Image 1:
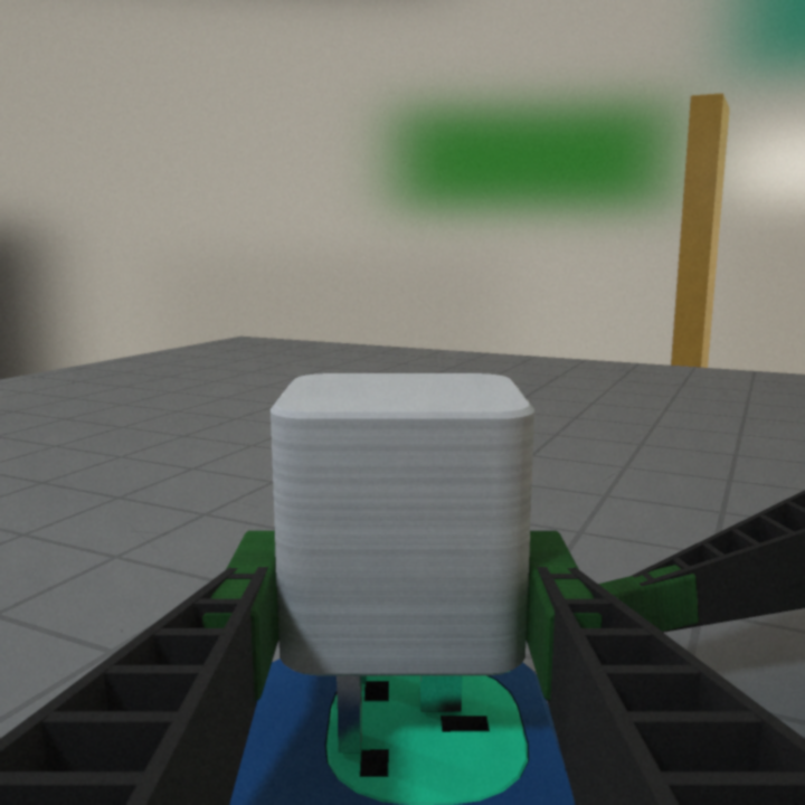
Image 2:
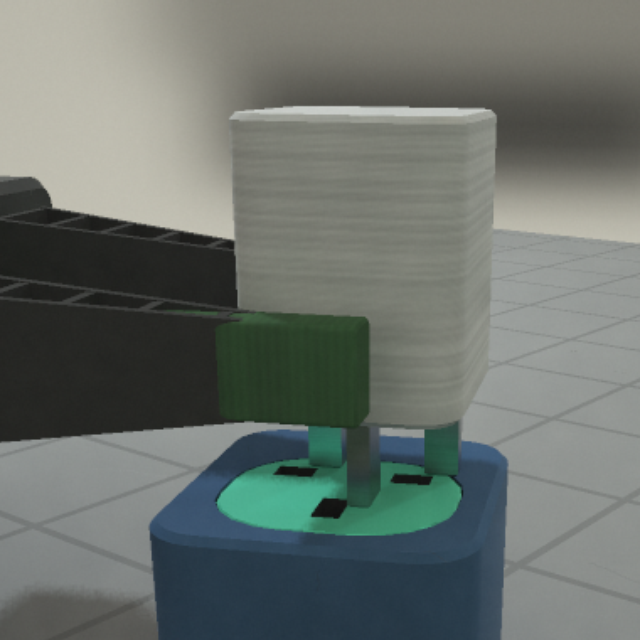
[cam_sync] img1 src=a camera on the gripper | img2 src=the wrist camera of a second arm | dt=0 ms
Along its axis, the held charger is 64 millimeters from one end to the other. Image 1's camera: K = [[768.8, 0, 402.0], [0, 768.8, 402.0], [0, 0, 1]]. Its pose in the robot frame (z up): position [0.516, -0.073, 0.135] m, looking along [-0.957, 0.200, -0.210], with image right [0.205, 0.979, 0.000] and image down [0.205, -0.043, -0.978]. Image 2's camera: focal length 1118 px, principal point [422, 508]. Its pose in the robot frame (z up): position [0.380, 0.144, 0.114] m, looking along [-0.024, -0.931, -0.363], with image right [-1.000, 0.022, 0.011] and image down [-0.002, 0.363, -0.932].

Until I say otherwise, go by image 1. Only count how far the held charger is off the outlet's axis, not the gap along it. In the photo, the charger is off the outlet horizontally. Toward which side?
The left side
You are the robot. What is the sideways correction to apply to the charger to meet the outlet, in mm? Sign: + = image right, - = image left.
+4.5 mm
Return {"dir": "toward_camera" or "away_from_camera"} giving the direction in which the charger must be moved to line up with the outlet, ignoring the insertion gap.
{"dir": "toward_camera"}
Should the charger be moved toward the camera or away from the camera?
toward the camera
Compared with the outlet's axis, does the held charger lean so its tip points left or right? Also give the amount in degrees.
0°
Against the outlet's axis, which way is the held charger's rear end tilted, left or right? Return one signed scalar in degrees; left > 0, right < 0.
0
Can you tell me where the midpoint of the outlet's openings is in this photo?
[425, 723]
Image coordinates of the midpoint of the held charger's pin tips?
[402, 707]
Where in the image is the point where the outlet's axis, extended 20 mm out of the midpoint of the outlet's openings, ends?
[426, 627]
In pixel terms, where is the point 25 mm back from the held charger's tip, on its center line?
[402, 590]
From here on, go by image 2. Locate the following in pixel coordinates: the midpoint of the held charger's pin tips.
[373, 485]
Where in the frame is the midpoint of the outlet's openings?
[341, 492]
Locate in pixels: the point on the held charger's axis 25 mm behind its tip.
[373, 349]
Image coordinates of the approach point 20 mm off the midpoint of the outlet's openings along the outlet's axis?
[339, 383]
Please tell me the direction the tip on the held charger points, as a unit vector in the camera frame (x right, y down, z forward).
[-0.01, 0.93, 0.36]
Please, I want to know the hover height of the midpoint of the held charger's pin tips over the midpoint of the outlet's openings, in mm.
0.1 mm
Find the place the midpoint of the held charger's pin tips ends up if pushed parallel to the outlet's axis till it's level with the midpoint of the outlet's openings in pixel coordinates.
[373, 486]
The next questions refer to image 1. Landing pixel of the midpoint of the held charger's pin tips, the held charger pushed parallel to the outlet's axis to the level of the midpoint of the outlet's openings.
[402, 708]
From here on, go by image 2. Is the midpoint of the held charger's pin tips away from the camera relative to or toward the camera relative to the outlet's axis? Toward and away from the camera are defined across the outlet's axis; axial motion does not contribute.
Away
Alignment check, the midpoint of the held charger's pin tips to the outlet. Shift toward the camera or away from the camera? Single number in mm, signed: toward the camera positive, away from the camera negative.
3.1
